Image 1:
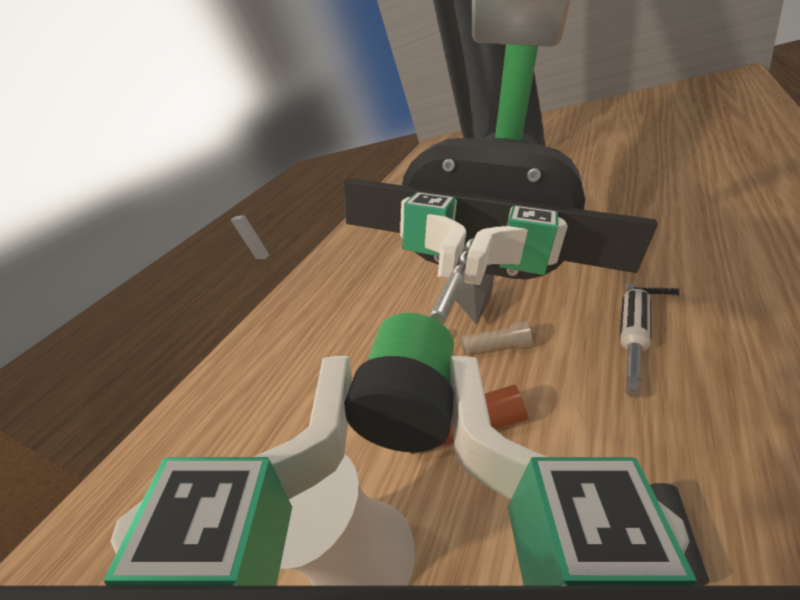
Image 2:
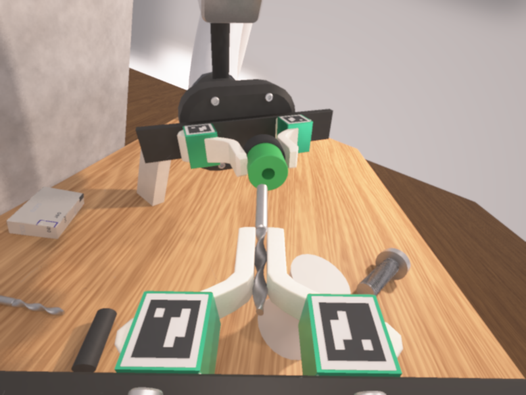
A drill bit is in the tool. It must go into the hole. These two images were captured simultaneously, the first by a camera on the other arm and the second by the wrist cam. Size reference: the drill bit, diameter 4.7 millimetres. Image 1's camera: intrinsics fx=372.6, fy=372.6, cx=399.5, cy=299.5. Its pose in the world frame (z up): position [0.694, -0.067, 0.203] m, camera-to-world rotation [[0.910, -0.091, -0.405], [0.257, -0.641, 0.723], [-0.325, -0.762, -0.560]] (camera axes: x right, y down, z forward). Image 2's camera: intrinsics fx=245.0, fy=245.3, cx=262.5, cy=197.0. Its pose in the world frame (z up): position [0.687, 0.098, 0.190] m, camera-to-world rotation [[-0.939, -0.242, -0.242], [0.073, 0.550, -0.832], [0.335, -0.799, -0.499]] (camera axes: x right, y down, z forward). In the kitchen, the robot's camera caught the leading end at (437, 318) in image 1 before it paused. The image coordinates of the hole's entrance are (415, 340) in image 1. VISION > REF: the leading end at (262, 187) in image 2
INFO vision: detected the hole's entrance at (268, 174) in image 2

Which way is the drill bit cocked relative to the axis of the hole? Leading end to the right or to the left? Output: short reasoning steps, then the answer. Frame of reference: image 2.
Leading end at (262, 187)
50 mm back along its center line: (260, 298)
If it were straight, that would be at (283, 282)
The difference has a component of 27.6 px to the left
At about 3.52 px/mm, that's 27.6 / 3.52 = 7.8 mm
Its rear end leans asin(7.8 / 50) = 9° that way, so its leading end points to the right
=> Right
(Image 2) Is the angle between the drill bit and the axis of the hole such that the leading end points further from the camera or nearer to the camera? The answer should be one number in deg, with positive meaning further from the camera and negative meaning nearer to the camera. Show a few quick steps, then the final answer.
Leading end at (262, 187)
50 mm back along its center line: (260, 298)
If it were straight, that would be at (283, 282)
The difference has a component of 12.5 px further from the camera
At about 2.15 px/mm, that's 12.5 / 2.15 = 5.8 mm
Its rear end leans asin(5.8 / 50) = 7° that way, so its leading end points nearer to the camera
=> -7
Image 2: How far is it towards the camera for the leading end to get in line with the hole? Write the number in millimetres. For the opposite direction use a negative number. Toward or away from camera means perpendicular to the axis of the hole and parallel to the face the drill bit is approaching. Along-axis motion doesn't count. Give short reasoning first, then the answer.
Image 2: leading end at (262, 187), hole at (268, 174)
Image 1: leading end at (437, 318), hole at (415, 340)
Let g be the gap along the axis, d the offset away from image 2's camera, and s the offset to the right in image 2
s ≈ -4.3 mm
In image 2 it looks 5.0 mm out along the axis: 0.5 g + 0.87 d + 0.03 s = 5.0
In image 1 it looks 7.1 mm out along the axis: 0.74 g - 0.67 d + 0.06 s = 7.1
Solving: g = 10.1 mm, d = 0.1 mm
=> 0.1
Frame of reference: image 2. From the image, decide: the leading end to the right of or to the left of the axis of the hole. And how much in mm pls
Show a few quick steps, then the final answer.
Leading end at (262, 187), hole at (268, 174)
Gap along the axis ≈ 10.0 mm
Pushed straight in, it lands at (259, 176)
Its miss has a component of 9.1 px to the left
Scale that way ≈ 2.1 px/mm
Offset = 9.1 / 2.1 = 4.3 mm
=> 4.3 mm left
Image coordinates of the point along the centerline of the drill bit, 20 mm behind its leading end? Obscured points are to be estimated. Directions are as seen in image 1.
(453, 284)
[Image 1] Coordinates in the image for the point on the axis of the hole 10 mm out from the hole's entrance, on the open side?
(422, 313)
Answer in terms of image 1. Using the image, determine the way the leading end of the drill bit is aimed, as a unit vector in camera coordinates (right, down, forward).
[-0.33, 0.50, -0.80]
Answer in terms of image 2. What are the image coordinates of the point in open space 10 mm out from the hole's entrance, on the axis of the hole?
(271, 184)
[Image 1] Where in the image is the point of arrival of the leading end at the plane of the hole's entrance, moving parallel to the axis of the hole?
(431, 346)
